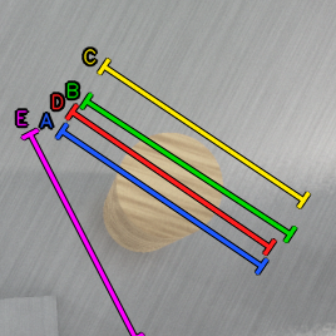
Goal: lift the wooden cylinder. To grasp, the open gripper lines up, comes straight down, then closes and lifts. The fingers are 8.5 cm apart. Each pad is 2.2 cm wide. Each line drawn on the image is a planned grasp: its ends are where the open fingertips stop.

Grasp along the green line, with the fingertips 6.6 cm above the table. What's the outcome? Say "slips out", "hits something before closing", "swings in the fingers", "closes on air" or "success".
success
